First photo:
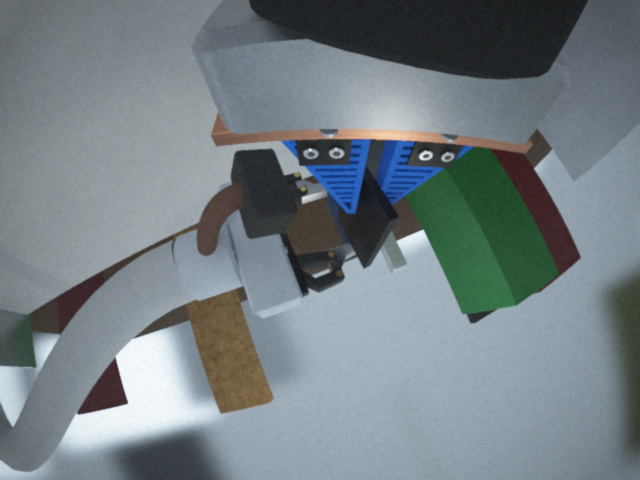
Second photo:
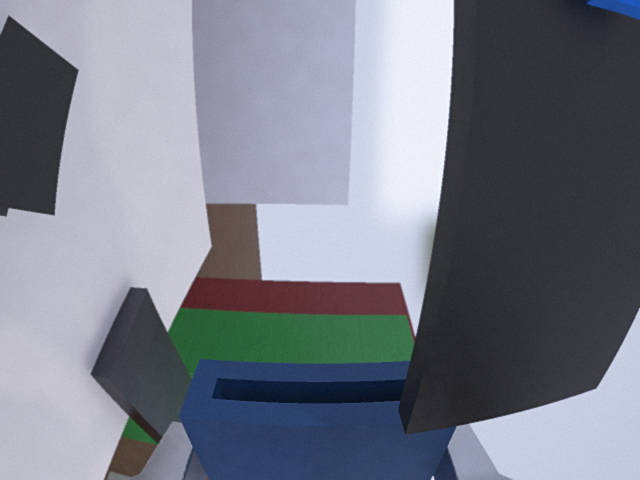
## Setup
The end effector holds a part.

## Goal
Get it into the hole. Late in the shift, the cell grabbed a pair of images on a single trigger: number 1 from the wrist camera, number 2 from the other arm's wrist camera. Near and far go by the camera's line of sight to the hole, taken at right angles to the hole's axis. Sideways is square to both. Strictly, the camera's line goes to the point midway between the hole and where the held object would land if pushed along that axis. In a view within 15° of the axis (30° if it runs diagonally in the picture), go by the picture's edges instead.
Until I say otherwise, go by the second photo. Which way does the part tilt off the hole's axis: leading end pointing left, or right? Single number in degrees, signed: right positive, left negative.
-1
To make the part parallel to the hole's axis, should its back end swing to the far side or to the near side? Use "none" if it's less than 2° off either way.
none
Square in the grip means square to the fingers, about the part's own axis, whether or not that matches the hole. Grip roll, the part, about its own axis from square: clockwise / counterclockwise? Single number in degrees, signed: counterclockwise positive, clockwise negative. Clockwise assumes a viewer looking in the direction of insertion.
25
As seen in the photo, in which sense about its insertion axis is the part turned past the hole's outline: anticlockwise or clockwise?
anticlockwise
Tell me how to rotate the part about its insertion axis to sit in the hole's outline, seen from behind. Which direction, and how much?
Clockwise, 4 degrees
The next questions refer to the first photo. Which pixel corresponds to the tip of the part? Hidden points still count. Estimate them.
(353, 243)
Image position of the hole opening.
(348, 204)
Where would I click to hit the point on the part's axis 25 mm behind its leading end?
(357, 229)
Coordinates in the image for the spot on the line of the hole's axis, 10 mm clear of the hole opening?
(349, 198)
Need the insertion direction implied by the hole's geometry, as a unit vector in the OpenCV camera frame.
[0.02, 0.35, 0.94]
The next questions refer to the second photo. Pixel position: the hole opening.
(319, 392)
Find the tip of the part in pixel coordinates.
(510, 403)
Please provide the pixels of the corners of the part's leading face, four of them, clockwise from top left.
(397, 410), (583, 372), (596, 389), (404, 435)
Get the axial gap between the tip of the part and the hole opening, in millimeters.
6
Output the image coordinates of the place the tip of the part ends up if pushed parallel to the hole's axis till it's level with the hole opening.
(500, 423)
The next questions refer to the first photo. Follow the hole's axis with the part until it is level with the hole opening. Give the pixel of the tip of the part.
(353, 245)
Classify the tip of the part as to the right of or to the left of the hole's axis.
right
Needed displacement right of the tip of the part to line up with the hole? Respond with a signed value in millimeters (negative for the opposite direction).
-8
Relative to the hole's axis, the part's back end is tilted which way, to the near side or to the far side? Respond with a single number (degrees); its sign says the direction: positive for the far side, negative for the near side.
-1
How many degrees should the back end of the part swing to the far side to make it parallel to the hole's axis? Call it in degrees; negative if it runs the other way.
1
